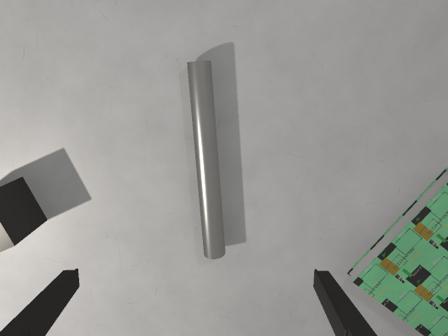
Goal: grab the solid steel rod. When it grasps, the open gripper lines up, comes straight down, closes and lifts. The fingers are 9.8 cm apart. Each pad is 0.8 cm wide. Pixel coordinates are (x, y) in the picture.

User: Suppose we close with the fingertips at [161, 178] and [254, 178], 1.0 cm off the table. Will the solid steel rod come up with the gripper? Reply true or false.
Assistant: true
